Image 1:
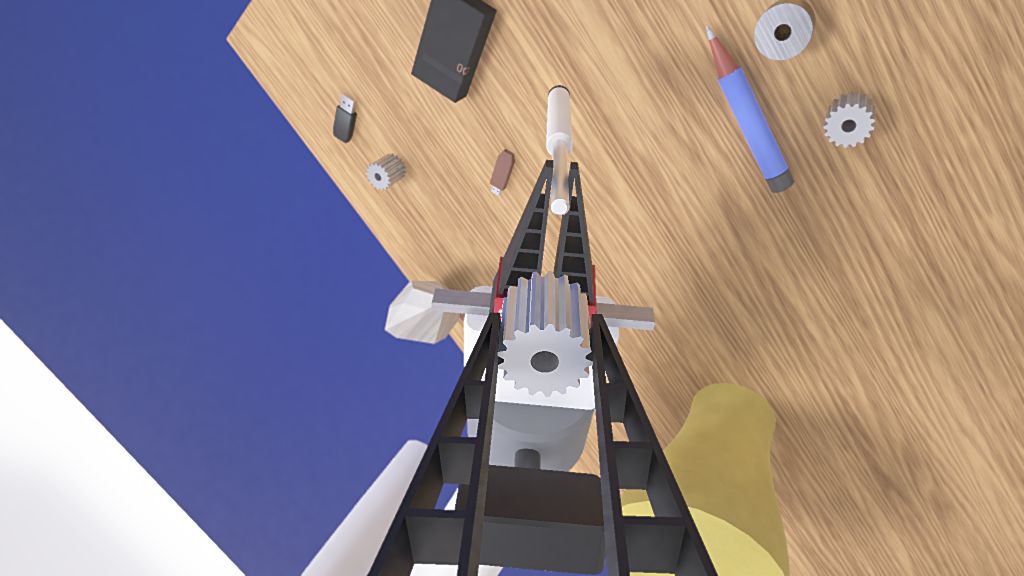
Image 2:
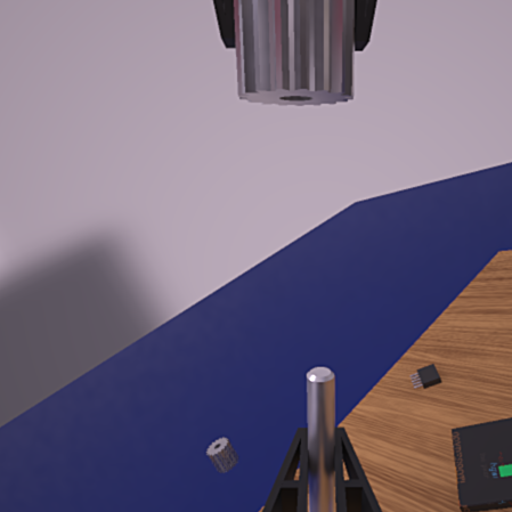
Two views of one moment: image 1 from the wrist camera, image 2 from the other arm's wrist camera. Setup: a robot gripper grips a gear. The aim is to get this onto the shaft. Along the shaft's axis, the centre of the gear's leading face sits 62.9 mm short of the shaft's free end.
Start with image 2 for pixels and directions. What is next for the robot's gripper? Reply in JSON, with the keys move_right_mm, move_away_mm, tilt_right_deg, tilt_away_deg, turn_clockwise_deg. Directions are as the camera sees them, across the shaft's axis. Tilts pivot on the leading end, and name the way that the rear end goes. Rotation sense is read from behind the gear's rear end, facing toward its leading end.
{"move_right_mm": 4.5, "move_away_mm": -0.4, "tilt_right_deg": 0, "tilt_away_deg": 0, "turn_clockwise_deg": 0}
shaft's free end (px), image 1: [560, 208]
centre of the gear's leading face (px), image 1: [545, 306]
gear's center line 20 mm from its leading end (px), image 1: [544, 352]
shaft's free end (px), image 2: [320, 371]
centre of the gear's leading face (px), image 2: [296, 98]
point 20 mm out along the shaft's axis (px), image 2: [319, 294]
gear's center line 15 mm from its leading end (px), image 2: [295, 18]
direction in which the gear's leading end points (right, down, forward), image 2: [0.00, 0.97, 0.25]
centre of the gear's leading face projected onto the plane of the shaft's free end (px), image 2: [302, 371]
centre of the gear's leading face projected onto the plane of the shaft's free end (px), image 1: [548, 206]
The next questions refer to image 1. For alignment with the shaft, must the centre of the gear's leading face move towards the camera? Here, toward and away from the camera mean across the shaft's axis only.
no
